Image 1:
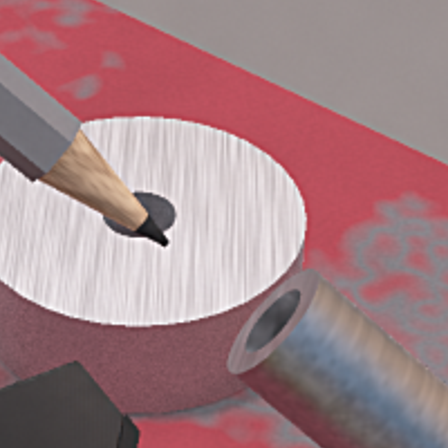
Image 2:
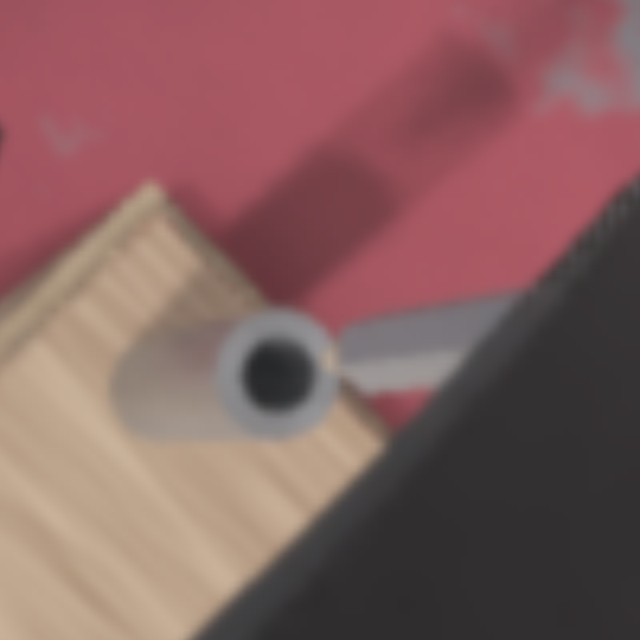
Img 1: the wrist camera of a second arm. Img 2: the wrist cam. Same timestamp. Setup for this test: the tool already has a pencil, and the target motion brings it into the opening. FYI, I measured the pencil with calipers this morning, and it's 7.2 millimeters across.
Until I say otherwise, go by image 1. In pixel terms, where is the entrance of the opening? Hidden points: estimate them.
[272, 320]
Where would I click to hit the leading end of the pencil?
[167, 244]
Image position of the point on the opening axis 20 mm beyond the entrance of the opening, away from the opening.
[117, 188]
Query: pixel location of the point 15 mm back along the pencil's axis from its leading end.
[44, 142]
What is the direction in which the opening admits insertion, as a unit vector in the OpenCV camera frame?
[0.74, 0.59, 0.33]
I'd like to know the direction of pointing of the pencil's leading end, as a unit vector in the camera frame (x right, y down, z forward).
[0.75, 0.59, 0.31]
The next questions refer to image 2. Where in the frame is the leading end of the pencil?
[320, 360]
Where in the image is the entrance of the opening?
[279, 374]
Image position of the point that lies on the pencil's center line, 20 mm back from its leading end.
[397, 349]
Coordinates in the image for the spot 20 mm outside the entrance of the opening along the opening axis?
[344, 367]
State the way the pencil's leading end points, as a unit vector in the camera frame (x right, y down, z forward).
[-0.48, 0.16, 0.86]
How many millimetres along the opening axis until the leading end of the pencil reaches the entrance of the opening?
13 mm
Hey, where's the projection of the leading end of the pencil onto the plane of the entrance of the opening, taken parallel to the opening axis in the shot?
[279, 365]
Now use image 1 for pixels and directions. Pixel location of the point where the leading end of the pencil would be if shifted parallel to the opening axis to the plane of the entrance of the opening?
[266, 328]
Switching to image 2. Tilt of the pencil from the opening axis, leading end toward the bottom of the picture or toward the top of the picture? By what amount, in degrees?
0°
